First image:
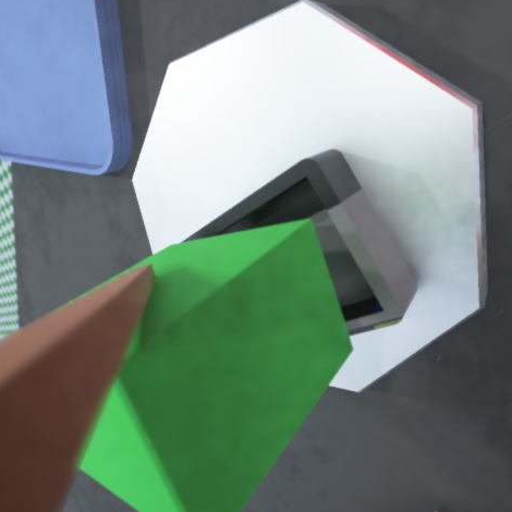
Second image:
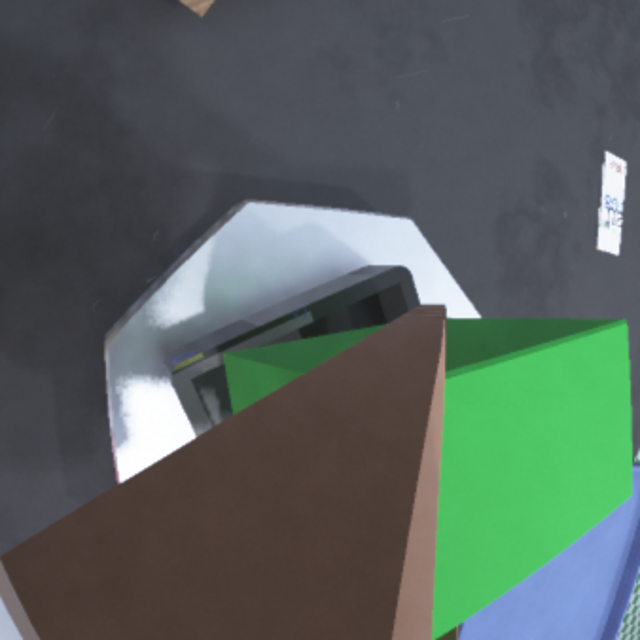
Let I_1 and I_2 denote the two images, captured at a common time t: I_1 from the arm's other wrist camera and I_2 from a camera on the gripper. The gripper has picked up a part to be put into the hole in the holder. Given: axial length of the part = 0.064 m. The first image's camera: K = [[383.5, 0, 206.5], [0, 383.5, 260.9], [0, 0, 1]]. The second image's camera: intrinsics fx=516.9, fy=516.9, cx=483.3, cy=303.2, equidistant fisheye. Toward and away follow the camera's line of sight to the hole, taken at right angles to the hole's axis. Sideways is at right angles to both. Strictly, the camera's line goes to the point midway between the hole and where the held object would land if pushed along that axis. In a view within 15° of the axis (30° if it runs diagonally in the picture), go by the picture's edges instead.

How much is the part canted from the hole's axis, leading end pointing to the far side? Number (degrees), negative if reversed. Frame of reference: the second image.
-1

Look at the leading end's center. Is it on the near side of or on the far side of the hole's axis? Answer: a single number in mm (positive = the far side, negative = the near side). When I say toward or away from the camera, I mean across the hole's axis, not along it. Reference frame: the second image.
0

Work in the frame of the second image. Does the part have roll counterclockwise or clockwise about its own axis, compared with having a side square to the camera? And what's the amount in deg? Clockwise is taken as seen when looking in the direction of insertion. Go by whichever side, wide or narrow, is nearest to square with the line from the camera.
28° counterclockwise

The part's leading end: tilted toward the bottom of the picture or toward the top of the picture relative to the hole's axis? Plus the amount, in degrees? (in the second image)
6° down

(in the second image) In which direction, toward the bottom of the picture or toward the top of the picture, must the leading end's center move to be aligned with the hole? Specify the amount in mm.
0 mm

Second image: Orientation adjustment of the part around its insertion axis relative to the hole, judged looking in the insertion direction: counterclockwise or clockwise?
counterclockwise

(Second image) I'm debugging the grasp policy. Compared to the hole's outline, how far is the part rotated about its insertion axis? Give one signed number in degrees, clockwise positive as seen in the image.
15°
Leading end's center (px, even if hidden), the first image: [251, 288]
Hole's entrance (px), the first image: [263, 279]
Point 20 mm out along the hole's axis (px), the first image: [230, 305]
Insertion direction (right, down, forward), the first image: [0.60, -0.35, 0.71]
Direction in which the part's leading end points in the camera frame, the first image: [0.64, -0.42, 0.64]
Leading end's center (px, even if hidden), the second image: [343, 409]
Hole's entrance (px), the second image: [330, 401]
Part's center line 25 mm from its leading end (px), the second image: [401, 426]
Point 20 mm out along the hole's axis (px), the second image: [365, 420]
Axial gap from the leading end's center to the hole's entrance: 8 mm
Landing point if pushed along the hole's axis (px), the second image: [330, 402]
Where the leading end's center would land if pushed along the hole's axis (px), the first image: [263, 279]
